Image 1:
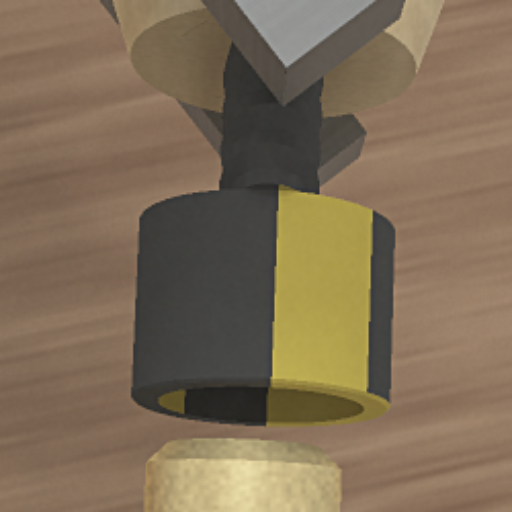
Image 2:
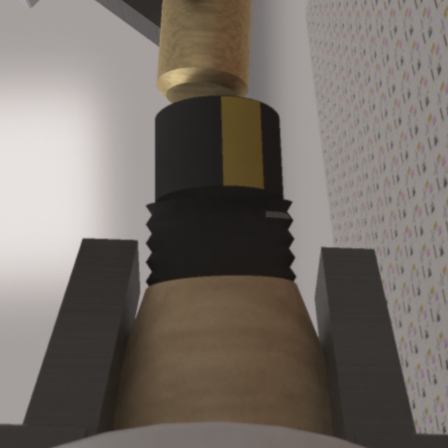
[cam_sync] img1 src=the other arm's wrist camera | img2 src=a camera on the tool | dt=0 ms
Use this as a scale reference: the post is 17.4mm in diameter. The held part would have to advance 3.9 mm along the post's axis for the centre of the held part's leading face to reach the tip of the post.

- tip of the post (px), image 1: (244, 445)
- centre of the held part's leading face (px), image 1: (261, 406)
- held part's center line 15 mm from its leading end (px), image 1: (267, 245)
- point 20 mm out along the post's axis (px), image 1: (252, 222)
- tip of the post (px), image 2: (202, 97)
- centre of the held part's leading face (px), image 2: (217, 120)
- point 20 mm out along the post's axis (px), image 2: (196, 199)
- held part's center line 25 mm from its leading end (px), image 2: (220, 249)
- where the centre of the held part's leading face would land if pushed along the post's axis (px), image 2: (218, 101)
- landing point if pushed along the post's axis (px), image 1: (259, 448)
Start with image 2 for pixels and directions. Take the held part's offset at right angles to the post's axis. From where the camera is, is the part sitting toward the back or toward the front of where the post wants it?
back
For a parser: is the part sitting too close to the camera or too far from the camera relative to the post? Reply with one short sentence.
It is too far from the camera.
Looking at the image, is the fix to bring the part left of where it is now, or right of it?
The fix is to bring it left.
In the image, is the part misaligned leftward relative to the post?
No
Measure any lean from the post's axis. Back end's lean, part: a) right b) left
a
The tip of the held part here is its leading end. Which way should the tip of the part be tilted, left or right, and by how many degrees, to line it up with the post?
Right, 4 degrees
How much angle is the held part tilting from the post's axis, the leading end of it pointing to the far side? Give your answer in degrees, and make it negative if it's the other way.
0
